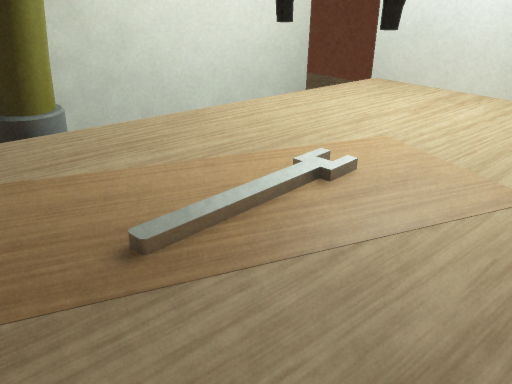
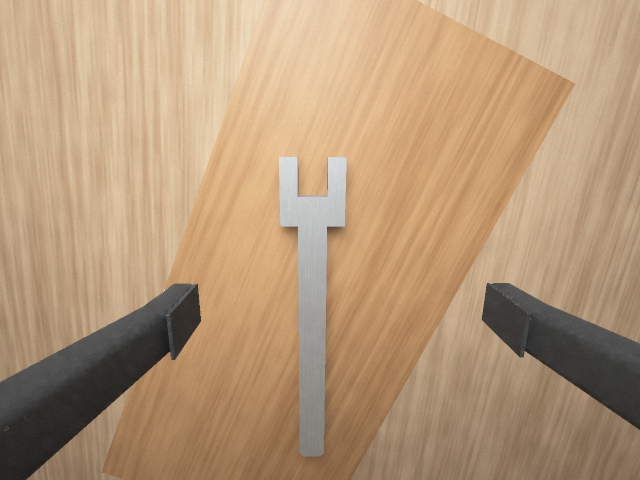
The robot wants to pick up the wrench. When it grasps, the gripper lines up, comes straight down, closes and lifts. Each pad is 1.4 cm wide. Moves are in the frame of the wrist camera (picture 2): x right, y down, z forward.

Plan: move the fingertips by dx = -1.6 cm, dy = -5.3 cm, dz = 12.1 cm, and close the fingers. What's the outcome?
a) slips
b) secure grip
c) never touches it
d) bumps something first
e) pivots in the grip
e

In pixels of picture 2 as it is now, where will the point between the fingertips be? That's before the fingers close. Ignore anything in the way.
(307, 193)

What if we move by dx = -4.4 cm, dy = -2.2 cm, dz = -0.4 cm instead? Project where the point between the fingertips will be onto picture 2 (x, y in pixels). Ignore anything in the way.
(207, 234)

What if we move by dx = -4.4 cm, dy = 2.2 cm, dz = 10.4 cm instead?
(263, 306)

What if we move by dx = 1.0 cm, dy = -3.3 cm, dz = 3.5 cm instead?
(359, 212)

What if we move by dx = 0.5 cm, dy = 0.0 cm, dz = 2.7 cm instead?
(349, 290)
